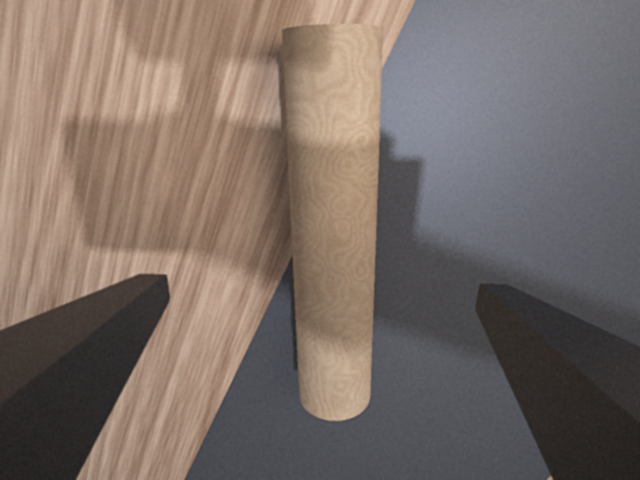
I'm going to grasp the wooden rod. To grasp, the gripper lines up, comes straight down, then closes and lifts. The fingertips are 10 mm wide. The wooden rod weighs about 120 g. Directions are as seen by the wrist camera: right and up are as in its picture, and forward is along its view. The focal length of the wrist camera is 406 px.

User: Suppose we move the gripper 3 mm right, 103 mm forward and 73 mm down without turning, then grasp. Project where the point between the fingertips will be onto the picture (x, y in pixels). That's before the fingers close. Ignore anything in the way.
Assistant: [326, 397]

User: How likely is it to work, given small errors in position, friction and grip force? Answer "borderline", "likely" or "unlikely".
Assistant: unlikely
